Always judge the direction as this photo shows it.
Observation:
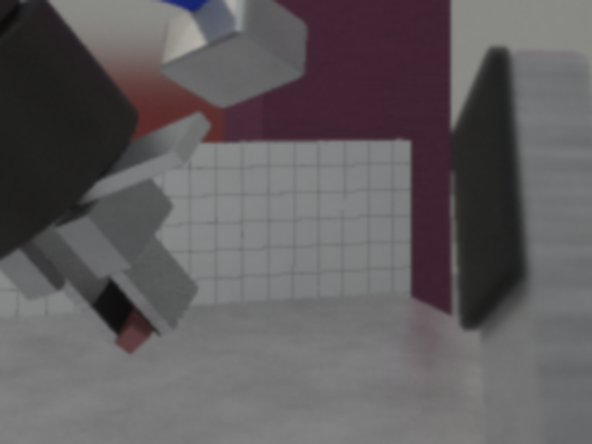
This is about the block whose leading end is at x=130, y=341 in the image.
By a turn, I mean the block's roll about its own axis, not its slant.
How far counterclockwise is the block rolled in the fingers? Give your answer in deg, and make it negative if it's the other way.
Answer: 18.6
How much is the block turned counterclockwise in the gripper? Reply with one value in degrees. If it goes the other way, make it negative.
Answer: 18.6
